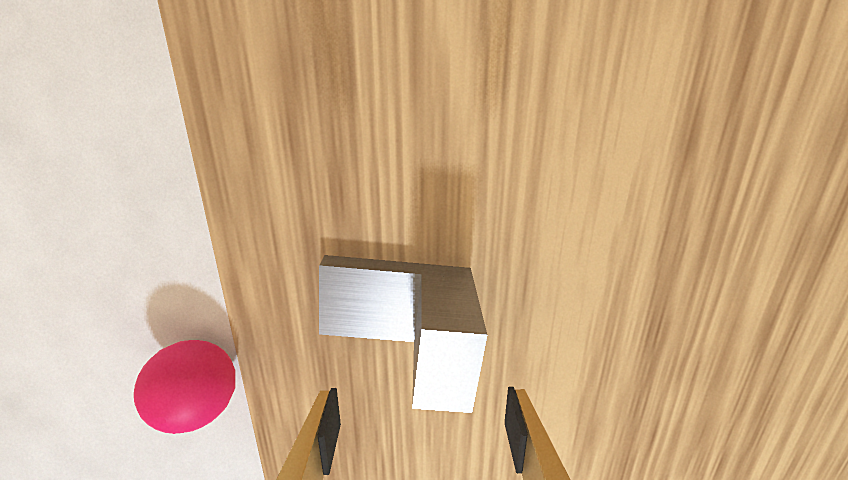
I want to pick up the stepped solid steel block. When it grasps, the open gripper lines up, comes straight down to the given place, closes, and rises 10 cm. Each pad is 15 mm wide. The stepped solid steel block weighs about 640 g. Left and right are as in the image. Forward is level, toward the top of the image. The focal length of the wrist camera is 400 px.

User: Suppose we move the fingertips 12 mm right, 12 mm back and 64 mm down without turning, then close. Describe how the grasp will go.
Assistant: It's held firmly, and lifts cleanly.

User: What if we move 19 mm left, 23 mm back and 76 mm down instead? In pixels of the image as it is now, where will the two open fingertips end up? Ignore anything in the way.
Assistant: (333, 323) and (434, 323)

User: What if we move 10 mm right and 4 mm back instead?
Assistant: (373, 415) and (538, 413)

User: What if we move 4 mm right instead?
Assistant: (350, 405) and (517, 404)
